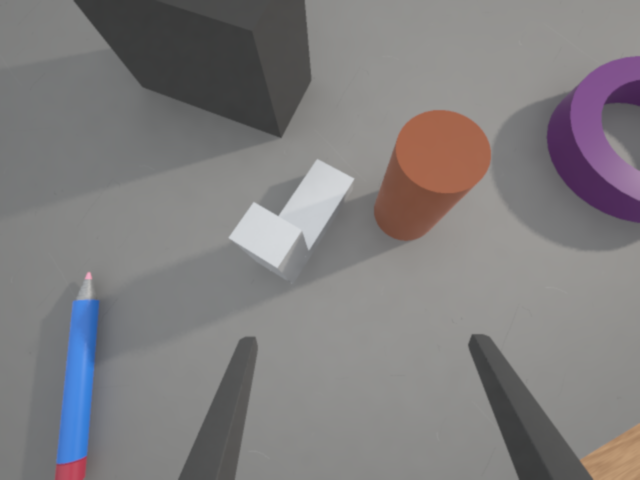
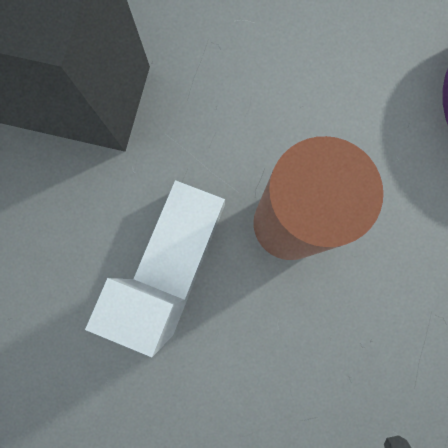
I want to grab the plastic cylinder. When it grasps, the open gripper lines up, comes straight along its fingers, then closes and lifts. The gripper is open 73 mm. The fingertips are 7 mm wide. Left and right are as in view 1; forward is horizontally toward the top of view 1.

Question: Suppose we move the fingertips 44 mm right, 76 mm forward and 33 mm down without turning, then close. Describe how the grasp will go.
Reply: It's held firmly, and lifts cleanly.

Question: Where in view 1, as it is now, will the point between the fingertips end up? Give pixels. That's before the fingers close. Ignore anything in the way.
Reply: (437, 180)

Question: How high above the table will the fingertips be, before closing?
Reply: 62 mm
